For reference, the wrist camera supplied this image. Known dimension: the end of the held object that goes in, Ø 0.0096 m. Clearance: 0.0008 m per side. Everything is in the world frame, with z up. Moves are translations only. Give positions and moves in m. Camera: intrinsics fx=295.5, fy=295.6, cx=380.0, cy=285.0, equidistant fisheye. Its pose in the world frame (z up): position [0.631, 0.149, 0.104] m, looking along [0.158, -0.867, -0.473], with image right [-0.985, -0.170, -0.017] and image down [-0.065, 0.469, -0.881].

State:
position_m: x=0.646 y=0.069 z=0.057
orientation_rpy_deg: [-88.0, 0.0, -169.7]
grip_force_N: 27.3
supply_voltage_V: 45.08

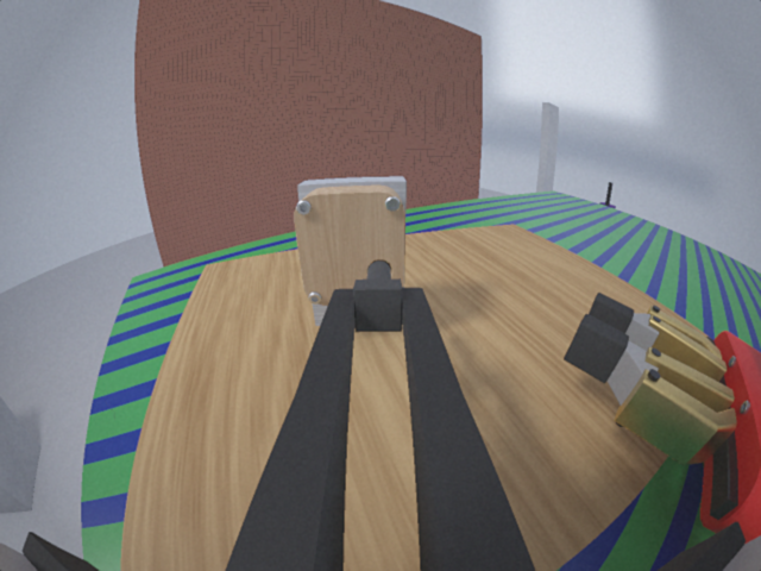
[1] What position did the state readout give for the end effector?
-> x=0.646 y=0.069 z=0.057
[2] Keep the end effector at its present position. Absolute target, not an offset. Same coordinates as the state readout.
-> x=0.646 y=0.069 z=0.057
